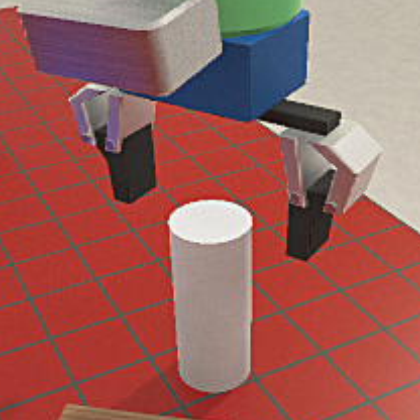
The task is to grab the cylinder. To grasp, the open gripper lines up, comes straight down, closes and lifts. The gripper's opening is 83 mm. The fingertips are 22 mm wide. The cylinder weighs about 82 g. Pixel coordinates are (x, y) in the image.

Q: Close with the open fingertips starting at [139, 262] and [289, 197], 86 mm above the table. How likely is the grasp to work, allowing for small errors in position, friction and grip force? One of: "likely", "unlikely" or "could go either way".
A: could go either way
